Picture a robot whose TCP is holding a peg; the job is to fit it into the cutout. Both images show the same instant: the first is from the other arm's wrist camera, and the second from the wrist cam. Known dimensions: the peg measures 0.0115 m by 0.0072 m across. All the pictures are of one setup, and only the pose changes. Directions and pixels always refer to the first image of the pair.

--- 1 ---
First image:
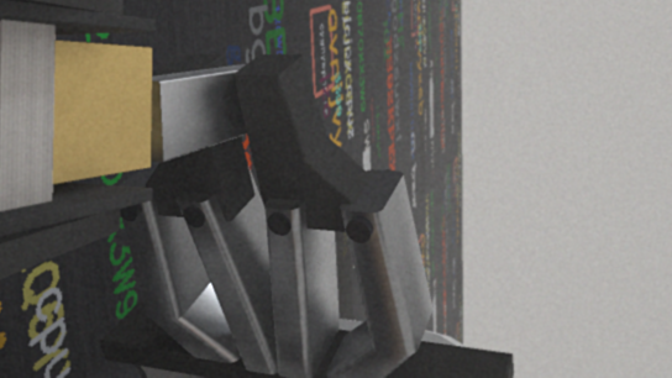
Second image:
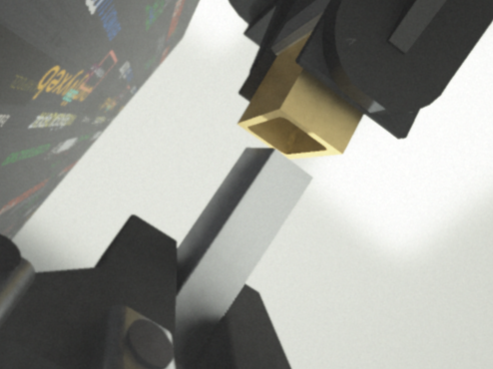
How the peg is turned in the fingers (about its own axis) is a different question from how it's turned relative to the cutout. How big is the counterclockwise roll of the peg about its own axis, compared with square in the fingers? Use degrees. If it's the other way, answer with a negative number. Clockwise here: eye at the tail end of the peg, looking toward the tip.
0
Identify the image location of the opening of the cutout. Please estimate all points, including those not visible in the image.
[116, 106]
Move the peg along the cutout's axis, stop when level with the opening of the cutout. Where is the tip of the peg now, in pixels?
[115, 123]
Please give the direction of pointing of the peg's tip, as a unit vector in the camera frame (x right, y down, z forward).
[-0.27, 0.07, -0.96]
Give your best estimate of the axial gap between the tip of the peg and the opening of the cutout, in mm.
4.6 mm

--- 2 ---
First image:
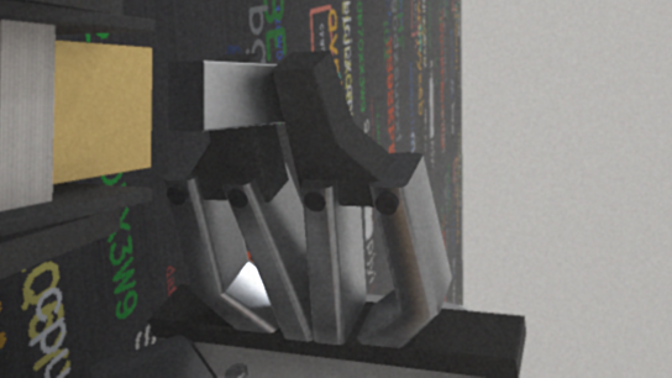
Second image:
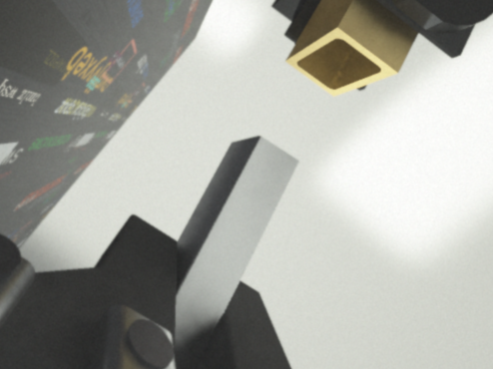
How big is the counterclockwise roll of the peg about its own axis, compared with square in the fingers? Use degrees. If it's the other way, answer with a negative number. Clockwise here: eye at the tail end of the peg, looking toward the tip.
0
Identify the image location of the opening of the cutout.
[116, 106]
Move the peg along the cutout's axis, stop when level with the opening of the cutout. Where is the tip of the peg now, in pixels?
[97, 98]
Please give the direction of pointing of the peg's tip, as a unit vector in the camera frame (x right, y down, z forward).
[-0.34, -0.02, -0.94]
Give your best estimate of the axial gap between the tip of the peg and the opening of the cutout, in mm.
18.7 mm

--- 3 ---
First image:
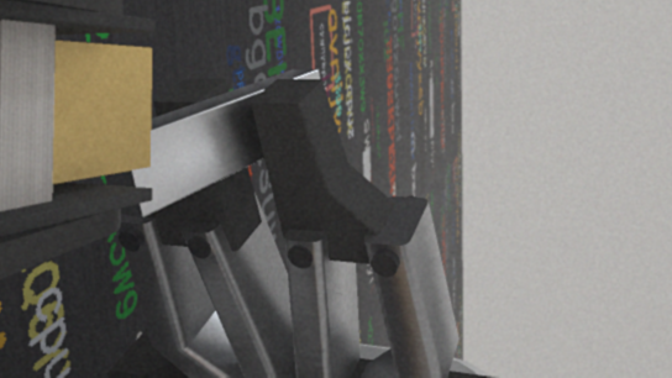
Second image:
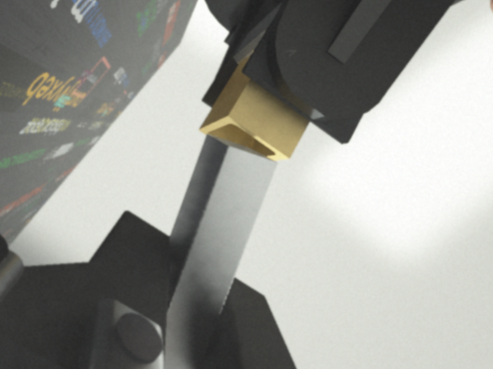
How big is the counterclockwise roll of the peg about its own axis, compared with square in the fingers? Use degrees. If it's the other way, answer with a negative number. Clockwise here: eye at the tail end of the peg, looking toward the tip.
-4
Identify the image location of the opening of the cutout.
[116, 106]
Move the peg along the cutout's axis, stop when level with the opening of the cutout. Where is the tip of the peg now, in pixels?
[99, 181]
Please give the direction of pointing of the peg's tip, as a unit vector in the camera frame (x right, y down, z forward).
[-0.53, 0.24, -0.82]
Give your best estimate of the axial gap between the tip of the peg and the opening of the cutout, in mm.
3.5 mm

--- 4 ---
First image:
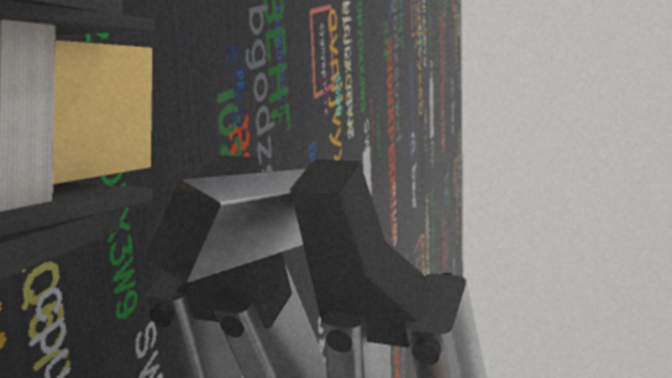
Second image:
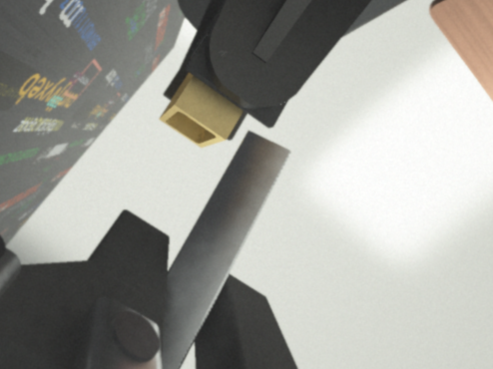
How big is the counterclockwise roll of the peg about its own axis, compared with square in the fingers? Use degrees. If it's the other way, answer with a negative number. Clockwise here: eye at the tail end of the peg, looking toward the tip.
23
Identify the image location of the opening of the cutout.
[116, 106]
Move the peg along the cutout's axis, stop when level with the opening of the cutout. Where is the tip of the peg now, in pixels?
[179, 231]
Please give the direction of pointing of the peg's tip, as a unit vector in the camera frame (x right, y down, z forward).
[-0.29, -0.11, -0.95]
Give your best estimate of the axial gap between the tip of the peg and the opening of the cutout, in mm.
0.7 mm

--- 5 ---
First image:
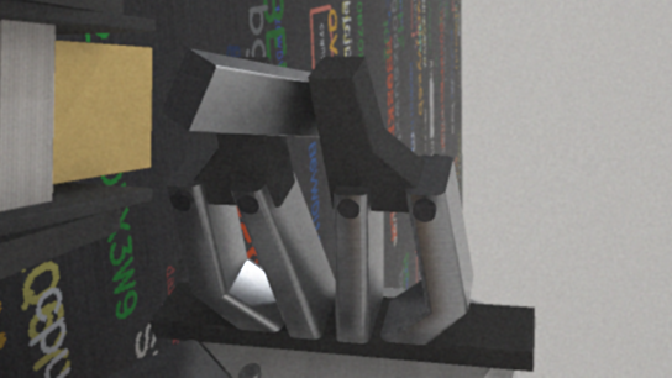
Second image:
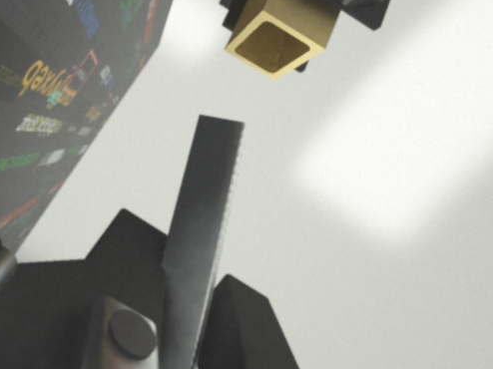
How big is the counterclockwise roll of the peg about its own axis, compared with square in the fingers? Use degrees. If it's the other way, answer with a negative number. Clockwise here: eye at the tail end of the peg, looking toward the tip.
26
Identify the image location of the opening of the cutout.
[116, 106]
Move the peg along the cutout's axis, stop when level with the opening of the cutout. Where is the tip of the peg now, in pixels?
[111, 90]
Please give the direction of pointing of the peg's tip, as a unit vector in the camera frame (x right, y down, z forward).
[-0.45, -0.13, -0.88]
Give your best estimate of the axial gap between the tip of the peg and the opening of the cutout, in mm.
16.2 mm
